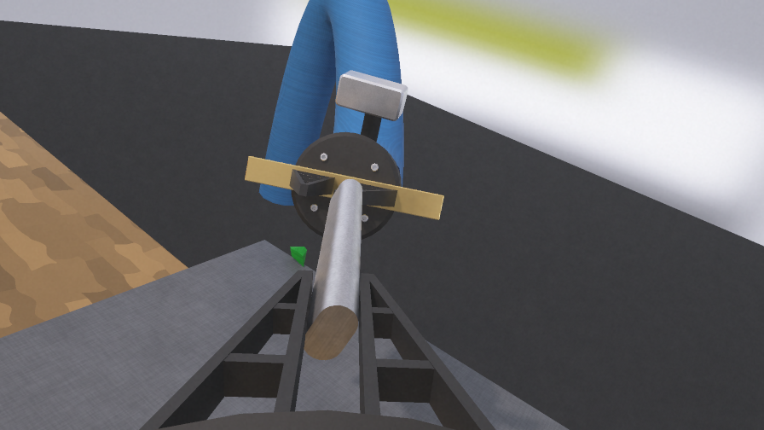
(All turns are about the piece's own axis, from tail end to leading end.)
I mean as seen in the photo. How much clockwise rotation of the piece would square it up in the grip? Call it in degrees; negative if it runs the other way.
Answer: -27
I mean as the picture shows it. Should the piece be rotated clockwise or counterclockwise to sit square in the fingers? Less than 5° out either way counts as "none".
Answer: Counterclockwise
